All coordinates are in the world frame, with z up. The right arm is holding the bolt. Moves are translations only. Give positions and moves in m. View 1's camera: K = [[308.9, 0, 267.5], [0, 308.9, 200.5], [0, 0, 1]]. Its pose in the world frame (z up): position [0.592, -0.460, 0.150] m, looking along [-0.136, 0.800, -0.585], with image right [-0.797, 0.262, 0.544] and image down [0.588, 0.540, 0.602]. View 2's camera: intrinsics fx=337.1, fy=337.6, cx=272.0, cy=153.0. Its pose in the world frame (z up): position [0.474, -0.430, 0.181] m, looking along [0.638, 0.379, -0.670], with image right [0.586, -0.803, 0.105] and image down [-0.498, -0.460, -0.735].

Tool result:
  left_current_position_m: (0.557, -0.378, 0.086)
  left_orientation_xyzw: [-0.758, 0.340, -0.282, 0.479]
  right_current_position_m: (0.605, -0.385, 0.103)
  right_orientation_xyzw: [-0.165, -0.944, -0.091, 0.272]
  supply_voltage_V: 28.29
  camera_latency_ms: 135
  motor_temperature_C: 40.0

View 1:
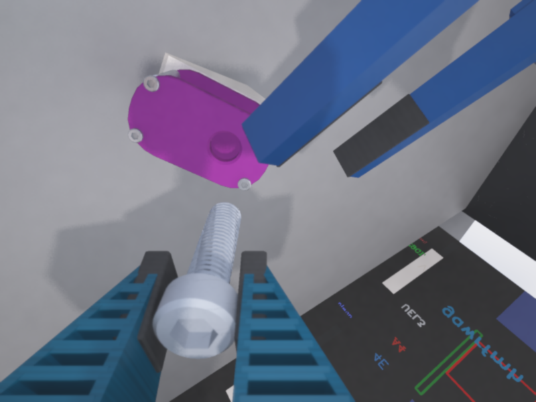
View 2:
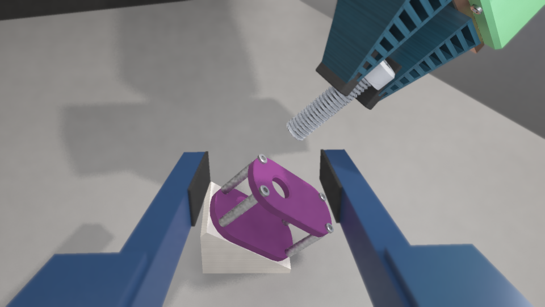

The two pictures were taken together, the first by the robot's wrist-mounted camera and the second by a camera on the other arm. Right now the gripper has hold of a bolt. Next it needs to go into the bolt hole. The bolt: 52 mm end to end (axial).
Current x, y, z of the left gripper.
(0.557, -0.378, 0.086)
